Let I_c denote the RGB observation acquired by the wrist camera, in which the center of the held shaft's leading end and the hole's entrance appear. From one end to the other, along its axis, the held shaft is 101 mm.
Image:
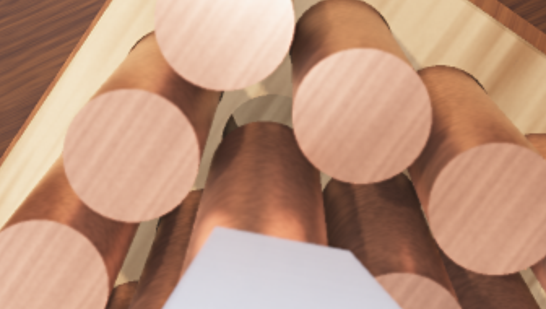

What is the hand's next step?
Shift the held shaft 1 mm right. Then guide it straight in.
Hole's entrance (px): (272, 144)
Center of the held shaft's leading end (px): (264, 174)
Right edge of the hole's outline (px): (324, 148)
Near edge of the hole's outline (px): (276, 94)
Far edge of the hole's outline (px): (269, 194)
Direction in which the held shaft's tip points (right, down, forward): [0.03, -0.15, 0.99]
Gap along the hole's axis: 24 mm
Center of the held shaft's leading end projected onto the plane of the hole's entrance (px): (267, 142)
